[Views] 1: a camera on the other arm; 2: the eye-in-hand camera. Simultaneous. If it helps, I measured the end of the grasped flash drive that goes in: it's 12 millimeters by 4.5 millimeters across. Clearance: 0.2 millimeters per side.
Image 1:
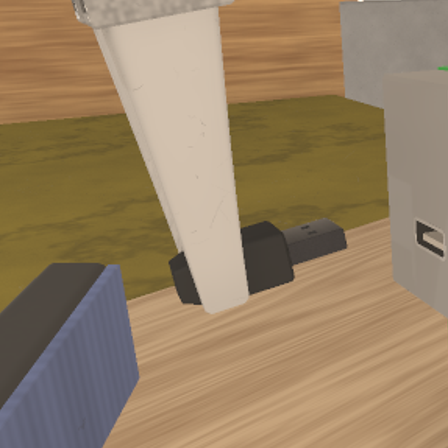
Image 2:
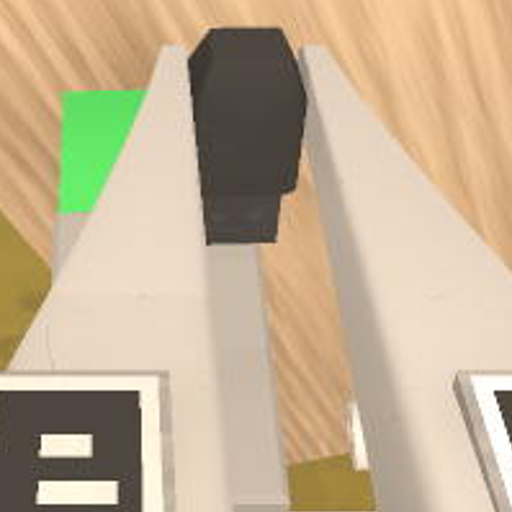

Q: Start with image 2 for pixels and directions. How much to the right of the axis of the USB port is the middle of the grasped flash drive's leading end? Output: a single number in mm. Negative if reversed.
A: +15.4
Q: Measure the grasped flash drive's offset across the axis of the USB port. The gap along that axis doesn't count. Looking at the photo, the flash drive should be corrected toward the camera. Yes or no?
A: Yes
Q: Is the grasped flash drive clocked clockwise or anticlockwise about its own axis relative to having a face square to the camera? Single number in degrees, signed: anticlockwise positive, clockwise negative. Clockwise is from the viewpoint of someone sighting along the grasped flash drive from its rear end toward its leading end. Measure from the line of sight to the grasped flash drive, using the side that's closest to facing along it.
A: +11
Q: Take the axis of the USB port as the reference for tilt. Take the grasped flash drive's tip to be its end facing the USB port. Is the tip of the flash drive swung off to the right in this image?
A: No.
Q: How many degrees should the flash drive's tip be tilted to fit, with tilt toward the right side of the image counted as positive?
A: 2°
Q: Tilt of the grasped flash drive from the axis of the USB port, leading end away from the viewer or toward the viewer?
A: toward
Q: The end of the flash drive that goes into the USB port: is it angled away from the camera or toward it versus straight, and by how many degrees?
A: Toward the camera, 8°
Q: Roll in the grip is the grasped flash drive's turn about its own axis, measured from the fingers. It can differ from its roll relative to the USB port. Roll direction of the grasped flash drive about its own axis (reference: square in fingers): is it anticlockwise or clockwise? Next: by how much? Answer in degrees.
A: anticlockwise, 2°
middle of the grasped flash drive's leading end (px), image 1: (337, 232)
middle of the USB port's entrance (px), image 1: (429, 238)
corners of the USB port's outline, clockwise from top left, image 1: (415, 219), (443, 233), (444, 258), (416, 242)
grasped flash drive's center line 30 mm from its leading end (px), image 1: (192, 276)
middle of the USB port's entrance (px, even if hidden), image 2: (126, 292)
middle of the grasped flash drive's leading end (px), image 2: (232, 233)
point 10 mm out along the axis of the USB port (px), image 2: (124, 253)
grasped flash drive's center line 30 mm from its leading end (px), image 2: (246, 64)
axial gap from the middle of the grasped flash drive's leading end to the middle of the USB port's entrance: 14.0 mm
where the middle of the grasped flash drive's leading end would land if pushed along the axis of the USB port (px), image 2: (228, 289)
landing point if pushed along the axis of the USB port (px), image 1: (398, 221)
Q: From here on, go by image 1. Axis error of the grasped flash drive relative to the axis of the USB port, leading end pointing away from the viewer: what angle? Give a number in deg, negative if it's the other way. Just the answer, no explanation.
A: -5
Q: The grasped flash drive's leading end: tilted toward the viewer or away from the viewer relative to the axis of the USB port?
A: toward
